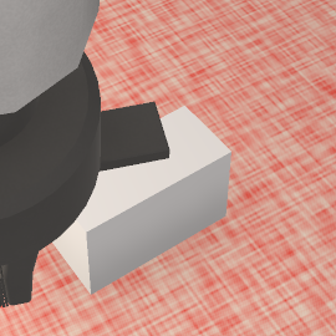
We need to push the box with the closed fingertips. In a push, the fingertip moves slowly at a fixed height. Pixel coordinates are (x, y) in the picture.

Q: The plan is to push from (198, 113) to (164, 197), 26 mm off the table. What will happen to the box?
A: It slides, and turns clockwise by about 40° (seen from above).

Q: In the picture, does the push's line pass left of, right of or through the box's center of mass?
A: Right of it
